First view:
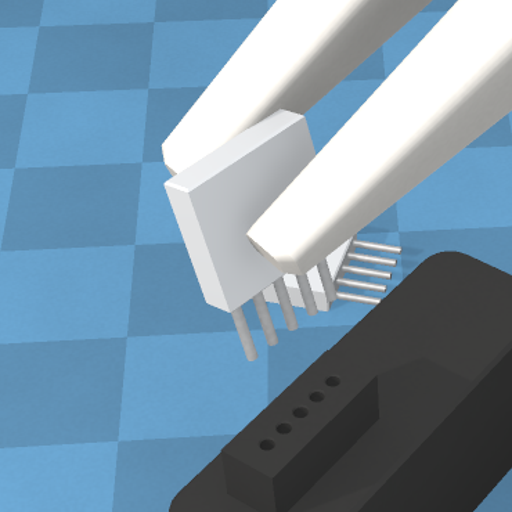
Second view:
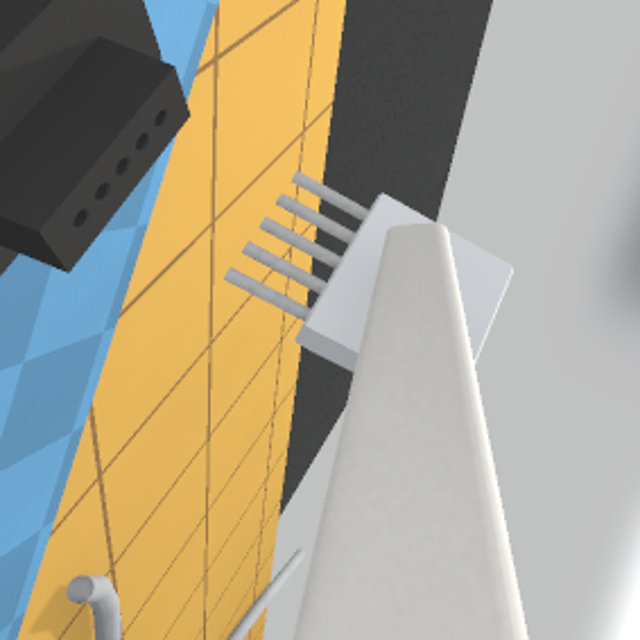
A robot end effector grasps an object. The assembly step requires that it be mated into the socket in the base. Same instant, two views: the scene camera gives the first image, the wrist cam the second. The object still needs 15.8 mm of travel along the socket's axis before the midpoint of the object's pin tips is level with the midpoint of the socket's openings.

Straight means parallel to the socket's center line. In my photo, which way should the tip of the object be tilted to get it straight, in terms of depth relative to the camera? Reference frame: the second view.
Away from the camera

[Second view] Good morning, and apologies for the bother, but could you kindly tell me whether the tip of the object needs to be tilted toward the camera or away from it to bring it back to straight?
Away

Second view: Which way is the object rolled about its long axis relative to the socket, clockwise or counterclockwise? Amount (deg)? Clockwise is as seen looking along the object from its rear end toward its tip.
clockwise, 7°

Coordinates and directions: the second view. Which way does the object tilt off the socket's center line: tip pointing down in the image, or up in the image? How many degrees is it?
up, 7°

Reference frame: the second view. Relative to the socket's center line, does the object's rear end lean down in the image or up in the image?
down
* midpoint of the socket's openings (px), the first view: [300, 411]
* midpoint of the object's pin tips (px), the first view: [293, 327]
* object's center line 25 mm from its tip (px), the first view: [237, 156]
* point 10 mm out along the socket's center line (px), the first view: [295, 358]
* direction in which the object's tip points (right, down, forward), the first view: [0.18, 0.78, 0.59]
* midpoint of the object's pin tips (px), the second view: [262, 222]
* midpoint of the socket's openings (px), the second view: [123, 167]
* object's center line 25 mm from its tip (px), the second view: [471, 334]
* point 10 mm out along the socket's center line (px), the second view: [211, 202]
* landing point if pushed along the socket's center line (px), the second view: [123, 166]
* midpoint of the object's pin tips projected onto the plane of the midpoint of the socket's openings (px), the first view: [301, 412]

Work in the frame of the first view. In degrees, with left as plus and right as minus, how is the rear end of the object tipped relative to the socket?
+10°

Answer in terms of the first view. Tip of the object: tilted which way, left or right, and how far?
10° to the right
